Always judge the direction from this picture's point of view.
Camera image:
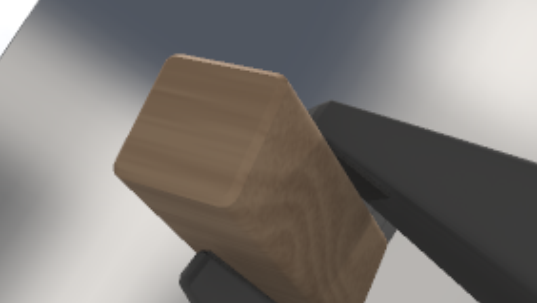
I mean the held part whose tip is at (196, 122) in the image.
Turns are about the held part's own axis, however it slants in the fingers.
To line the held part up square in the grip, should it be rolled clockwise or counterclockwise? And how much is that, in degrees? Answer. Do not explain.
clockwise, 14.9°
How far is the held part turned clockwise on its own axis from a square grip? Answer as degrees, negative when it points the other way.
-14.9
